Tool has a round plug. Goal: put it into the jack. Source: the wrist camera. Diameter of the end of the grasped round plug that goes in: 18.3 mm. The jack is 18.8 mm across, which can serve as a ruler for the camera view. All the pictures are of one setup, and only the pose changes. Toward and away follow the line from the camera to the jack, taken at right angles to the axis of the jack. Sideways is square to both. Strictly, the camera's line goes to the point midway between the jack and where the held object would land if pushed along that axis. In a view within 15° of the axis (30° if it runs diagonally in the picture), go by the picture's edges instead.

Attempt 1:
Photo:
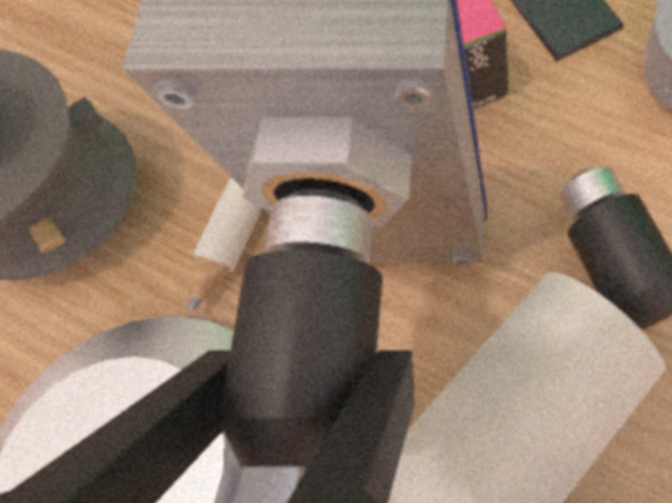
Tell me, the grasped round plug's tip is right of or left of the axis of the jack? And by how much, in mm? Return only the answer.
0.0 mm
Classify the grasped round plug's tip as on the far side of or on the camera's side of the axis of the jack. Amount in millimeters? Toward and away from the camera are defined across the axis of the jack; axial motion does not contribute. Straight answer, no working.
0.0 mm
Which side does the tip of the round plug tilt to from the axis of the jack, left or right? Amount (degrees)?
0°
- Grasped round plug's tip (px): (324, 204)
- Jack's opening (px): (325, 200)
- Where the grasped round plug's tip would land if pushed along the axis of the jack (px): (325, 200)

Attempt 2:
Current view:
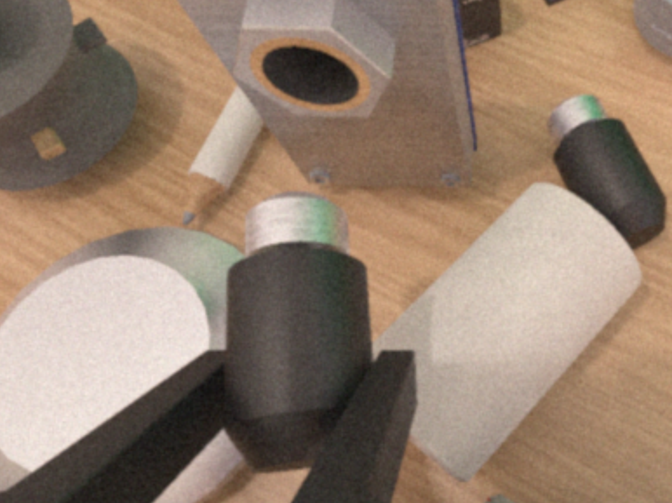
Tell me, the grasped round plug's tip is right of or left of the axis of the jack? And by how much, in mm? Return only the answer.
Right, 1.8 mm
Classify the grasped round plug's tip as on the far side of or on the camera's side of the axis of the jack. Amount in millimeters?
Far side, 5.0 mm
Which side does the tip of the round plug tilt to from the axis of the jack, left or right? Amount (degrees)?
Left, 10°
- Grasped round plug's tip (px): (297, 207)
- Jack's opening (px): (311, 77)
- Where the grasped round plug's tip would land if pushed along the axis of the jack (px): (318, 93)

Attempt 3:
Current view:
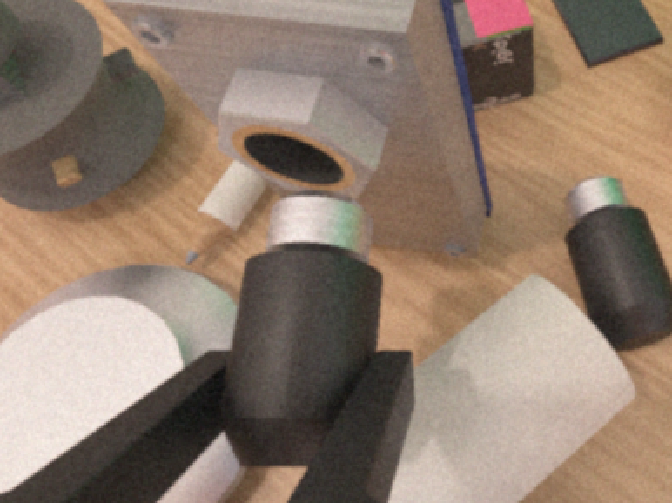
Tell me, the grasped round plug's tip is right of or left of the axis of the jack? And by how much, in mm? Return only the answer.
Right, 7.6 mm
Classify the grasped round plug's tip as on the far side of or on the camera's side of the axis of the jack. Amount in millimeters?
Far side, 0.5 mm
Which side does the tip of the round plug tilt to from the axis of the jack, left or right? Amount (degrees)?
Left, 9°
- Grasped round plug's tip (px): (324, 204)
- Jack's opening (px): (295, 160)
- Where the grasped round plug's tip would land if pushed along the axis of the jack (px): (334, 175)

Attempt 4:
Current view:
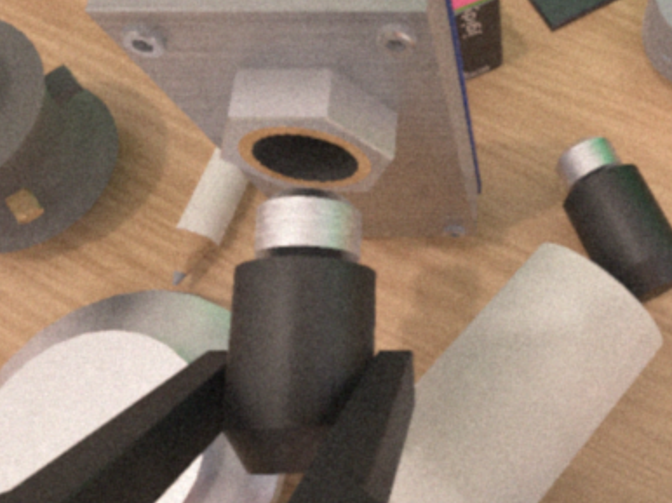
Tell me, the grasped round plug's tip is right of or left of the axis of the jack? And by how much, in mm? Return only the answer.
Right, 1.7 mm
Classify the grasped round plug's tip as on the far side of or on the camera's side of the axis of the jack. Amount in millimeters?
Far side, 3.8 mm
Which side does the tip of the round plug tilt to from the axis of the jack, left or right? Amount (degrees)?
Left, 4°
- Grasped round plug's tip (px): (311, 200)
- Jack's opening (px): (306, 159)
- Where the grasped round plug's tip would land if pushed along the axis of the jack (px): (315, 170)
